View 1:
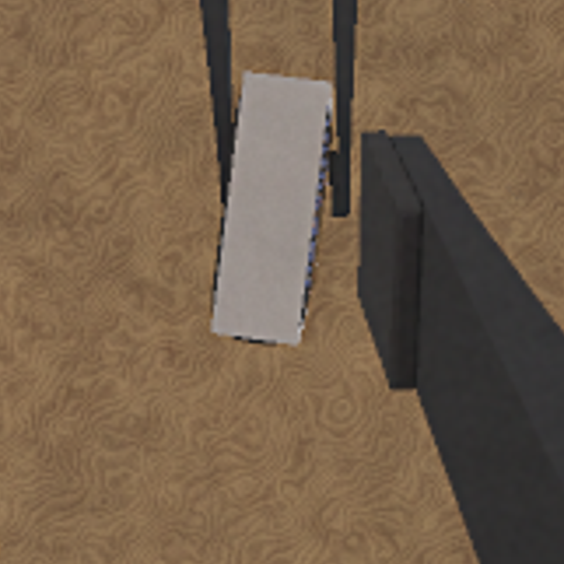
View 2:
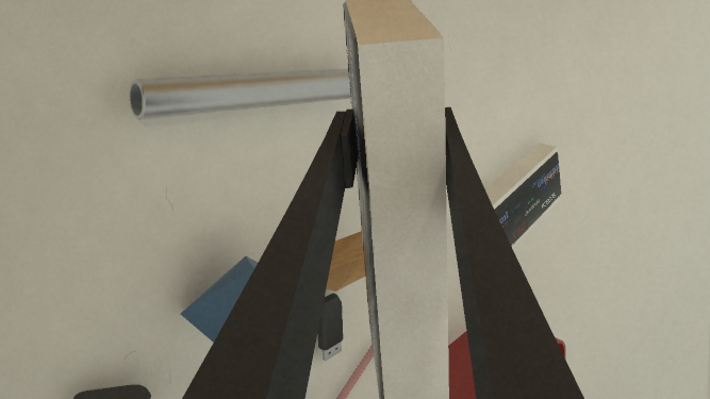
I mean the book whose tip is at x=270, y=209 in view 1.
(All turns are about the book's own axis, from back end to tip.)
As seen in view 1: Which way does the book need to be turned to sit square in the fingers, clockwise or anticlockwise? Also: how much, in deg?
anticlockwise, 9°
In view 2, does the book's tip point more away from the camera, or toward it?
away
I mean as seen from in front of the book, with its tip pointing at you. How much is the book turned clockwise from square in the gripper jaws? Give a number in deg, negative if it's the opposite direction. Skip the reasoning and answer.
+9
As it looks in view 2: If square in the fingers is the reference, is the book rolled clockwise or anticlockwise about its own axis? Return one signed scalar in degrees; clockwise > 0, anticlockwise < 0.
-9
